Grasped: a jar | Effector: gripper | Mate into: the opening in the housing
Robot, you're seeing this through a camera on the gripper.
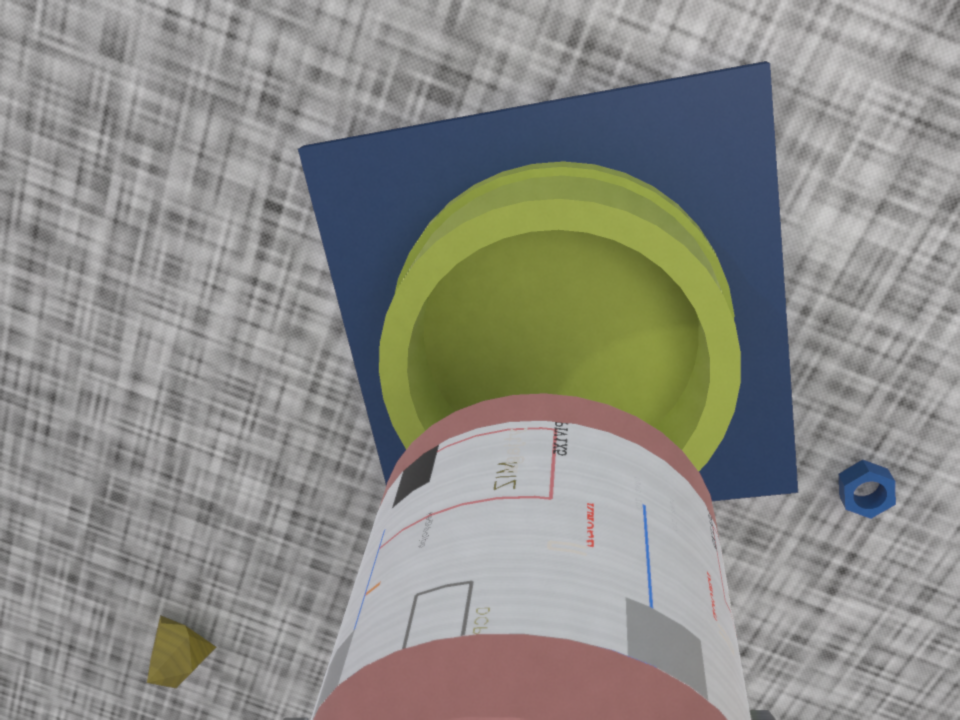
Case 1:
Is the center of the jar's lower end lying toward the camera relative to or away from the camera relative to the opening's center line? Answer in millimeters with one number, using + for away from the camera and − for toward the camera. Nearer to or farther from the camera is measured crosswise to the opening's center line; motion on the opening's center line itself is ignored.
8.4

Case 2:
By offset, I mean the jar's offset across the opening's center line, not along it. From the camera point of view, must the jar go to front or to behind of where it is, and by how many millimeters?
To front, 8.4 mm

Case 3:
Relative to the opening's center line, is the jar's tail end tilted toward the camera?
no

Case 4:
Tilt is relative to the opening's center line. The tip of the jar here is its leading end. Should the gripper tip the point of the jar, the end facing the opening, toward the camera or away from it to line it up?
Away from it

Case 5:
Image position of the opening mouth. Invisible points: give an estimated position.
(555, 376)

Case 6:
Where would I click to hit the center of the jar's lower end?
(546, 526)

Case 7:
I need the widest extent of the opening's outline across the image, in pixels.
302 px

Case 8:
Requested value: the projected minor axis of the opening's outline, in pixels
274 px

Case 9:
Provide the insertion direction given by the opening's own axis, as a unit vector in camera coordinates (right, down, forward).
[0.11, -0.39, 0.91]

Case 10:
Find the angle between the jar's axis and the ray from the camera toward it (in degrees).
40.7 degrees

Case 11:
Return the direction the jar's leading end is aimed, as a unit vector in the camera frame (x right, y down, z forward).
[0.11, -0.50, 0.86]

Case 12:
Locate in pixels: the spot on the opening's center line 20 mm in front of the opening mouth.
(552, 416)

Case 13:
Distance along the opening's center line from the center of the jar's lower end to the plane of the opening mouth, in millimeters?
47.9 mm

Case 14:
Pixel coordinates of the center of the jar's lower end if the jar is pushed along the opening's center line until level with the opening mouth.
(555, 409)

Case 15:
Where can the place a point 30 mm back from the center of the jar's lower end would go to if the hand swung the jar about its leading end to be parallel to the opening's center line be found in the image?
(537, 637)
